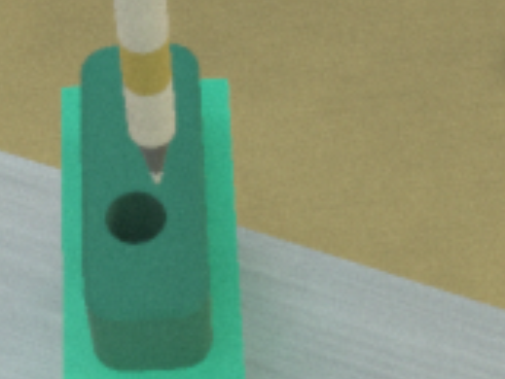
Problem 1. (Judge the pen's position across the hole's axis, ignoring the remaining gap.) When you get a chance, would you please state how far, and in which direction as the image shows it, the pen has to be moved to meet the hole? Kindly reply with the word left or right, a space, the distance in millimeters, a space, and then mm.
left 5.2 mm

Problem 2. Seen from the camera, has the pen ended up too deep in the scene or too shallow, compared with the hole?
Too shallow

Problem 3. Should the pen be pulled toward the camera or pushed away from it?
pushed
